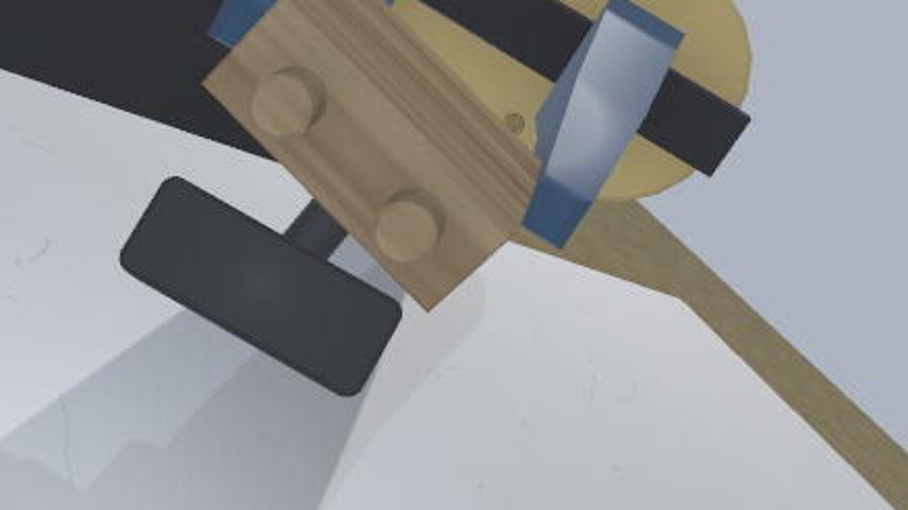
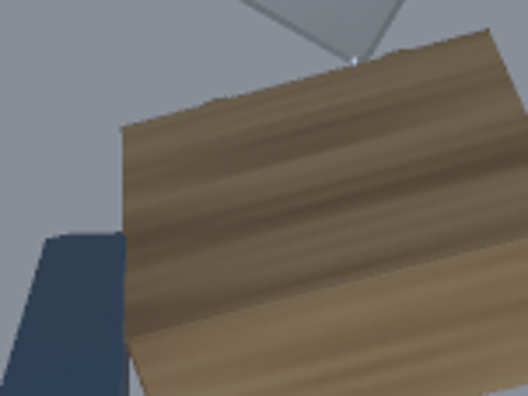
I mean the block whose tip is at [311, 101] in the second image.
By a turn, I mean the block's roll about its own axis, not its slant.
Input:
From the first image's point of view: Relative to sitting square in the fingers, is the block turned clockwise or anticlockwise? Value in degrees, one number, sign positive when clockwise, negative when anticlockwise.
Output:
14

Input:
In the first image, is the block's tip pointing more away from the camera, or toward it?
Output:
toward

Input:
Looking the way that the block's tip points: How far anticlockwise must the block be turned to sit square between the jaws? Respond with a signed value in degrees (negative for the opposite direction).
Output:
-14

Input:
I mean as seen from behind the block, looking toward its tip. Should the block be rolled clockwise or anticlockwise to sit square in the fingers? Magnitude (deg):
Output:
14 degrees clockwise
